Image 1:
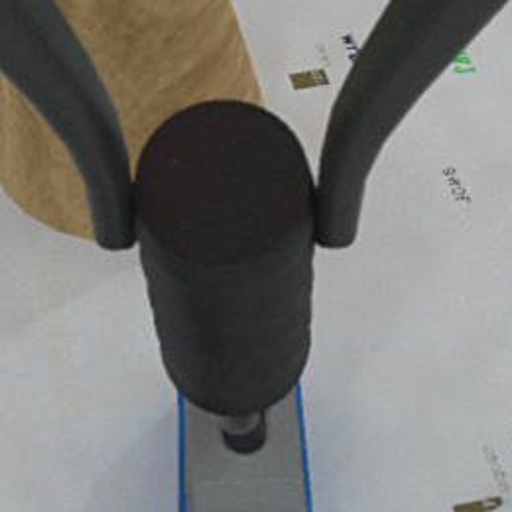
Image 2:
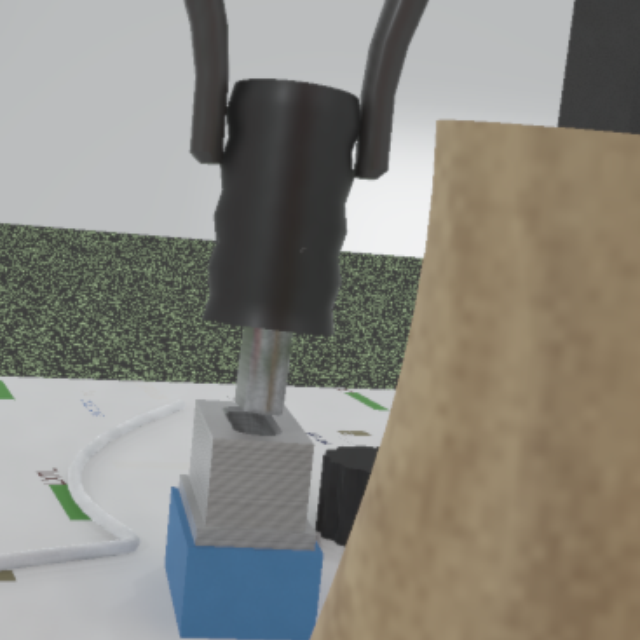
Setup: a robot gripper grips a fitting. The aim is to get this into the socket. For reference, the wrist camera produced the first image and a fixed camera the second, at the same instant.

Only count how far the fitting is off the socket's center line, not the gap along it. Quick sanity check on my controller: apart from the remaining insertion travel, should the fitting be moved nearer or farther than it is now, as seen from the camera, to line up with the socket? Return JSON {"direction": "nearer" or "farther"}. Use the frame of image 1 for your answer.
{"direction": "nearer"}

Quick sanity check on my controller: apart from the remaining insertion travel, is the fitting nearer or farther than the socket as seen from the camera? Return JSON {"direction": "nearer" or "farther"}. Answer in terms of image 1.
{"direction": "farther"}

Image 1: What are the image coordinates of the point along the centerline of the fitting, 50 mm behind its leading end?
[227, 244]

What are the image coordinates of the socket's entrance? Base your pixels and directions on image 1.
[242, 391]

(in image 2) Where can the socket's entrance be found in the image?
[251, 420]

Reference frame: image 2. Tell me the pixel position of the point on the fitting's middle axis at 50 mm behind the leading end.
[285, 180]

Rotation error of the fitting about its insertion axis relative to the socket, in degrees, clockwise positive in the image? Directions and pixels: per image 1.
+2

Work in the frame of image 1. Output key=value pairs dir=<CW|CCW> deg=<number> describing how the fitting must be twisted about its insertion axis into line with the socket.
dir=CCW deg=2

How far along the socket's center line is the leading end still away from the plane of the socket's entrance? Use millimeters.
3.3 mm

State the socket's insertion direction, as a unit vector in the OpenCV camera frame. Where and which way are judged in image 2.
[-0.10, 0.97, 0.20]

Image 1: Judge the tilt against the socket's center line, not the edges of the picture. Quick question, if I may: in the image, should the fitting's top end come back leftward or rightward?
It should come back 2° rightward.

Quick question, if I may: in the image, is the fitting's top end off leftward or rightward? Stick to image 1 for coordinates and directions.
It is off 2° leftward.

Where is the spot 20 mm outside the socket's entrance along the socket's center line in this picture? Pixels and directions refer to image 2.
[260, 331]

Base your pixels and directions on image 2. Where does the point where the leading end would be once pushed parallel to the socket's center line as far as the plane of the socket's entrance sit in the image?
[256, 422]

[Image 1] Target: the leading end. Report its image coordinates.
[238, 374]

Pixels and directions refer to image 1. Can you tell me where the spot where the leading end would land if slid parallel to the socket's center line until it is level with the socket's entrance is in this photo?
[238, 382]

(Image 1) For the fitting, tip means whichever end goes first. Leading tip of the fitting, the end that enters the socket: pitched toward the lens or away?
Away

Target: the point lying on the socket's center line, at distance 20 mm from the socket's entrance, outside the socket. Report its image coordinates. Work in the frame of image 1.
[242, 337]

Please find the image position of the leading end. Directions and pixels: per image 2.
[257, 408]

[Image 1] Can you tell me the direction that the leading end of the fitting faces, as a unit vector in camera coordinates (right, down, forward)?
[0.06, 0.56, 0.83]

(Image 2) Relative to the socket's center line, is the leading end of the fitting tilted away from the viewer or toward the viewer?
toward

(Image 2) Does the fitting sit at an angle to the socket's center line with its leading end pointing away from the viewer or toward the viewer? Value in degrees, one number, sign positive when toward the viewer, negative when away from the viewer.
+6
